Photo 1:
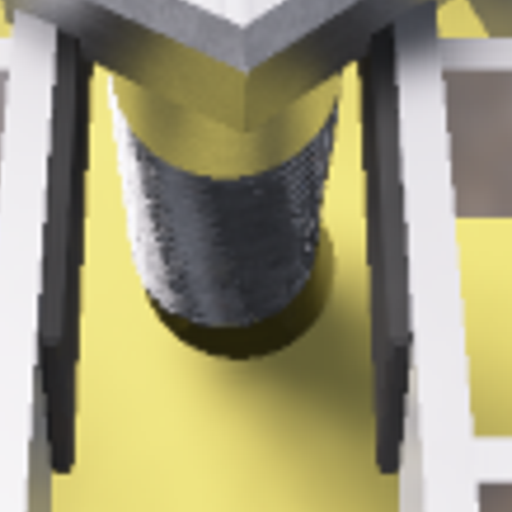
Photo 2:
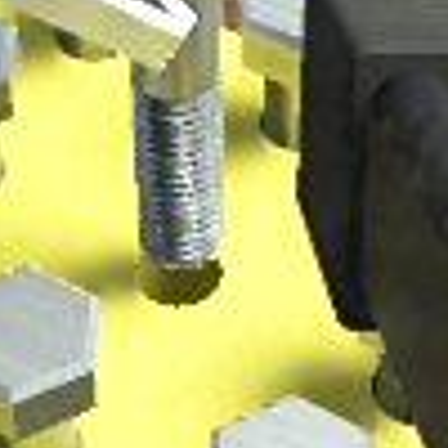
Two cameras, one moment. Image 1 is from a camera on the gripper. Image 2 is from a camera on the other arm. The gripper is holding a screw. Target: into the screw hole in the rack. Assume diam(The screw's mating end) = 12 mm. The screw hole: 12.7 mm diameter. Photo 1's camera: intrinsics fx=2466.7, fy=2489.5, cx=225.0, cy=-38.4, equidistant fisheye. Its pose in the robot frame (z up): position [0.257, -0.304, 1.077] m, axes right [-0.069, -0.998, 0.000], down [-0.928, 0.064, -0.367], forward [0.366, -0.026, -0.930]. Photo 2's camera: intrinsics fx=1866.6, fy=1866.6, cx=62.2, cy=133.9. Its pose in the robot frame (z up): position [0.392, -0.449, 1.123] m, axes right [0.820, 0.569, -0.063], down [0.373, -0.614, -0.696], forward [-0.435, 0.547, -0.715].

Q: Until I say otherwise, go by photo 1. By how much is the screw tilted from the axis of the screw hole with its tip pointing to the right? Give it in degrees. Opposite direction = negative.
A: 0
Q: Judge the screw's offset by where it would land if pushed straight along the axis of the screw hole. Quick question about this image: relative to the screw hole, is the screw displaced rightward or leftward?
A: It's displaced leftward.
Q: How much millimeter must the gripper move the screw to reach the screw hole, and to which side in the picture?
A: 0.8 mm to the right
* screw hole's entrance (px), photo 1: (238, 264)
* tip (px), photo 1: (225, 238)
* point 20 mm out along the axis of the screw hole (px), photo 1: (239, 176)
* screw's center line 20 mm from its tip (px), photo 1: (225, 142)
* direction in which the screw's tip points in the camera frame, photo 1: [0.00, 0.37, 0.93]
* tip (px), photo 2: (180, 238)
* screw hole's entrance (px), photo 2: (178, 272)
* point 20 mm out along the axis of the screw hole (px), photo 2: (175, 176)
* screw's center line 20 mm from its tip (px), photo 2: (178, 138)
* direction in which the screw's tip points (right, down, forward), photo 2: [0.06, 0.70, 0.72]
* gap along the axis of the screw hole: 0.0065 m
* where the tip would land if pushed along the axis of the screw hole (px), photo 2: (181, 269)
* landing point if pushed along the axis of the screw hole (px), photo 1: (225, 264)
